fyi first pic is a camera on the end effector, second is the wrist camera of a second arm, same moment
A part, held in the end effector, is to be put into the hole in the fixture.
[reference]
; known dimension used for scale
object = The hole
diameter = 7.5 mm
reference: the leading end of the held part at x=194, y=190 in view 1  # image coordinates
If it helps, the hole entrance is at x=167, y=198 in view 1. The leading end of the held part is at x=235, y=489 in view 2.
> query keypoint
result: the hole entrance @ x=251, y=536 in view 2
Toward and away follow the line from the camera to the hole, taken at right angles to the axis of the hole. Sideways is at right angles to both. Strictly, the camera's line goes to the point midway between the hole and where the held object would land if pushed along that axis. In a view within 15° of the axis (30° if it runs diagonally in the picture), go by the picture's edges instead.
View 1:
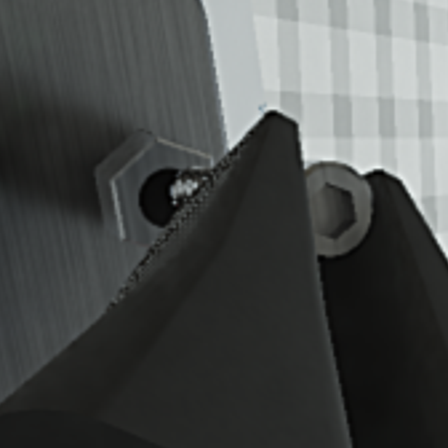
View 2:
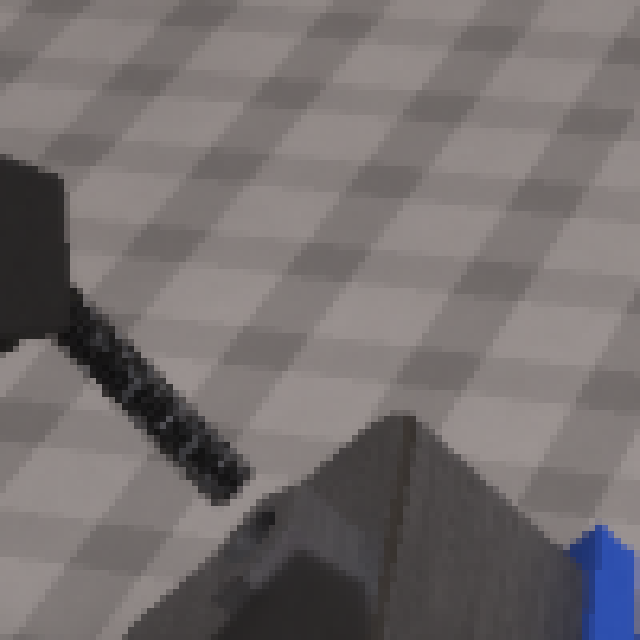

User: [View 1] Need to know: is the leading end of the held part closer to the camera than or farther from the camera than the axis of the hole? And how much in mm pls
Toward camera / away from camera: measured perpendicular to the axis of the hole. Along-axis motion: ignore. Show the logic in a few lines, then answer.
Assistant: View 1: tip at x=194, y=190, hole at x=167, y=198
View 2: tip at x=235, y=489, hole at x=251, y=536
Let g be the gap along the axis, d the offset away from view 1's camera, and s the offset downward in view 1
s ≈ -2.4 mm
In view 1 it looks 2.3 mm out along the axis: 0.33 g + 0.95 d + 0.02 s = 2.3
In view 2 it looks 4.3 mm out along the axis: 0.95 g - 0.28 d - 0.1 s = 4.3
Solving: g = 4.5 mm, d = 0.9 mm
=> farther, 0.9 mm
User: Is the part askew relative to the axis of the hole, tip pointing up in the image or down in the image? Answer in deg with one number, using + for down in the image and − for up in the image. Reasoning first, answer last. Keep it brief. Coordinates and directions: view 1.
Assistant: Tip at x=194, y=190
30 mm back along its center line: x=290, y=205
If it were straight, that would be at x=285, y=239
The difference has a component of 32.0 px up in the image
At about 10.16 px/mm, that's 32.0 / 10.16 = 3.1 mm
Its back end leans asin(3.1 / 30) = 6° that way, so its tip points down in the image
=> 6
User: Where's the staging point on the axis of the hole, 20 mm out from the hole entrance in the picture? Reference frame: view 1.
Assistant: x=219, y=228
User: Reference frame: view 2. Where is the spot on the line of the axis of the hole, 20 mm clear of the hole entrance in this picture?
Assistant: x=105, y=411
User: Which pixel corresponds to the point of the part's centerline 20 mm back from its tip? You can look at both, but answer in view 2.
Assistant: x=96, y=347
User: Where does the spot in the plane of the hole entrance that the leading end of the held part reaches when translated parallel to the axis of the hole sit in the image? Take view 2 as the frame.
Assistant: x=267, y=517
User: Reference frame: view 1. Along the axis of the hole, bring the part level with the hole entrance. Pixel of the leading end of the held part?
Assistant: x=183, y=184
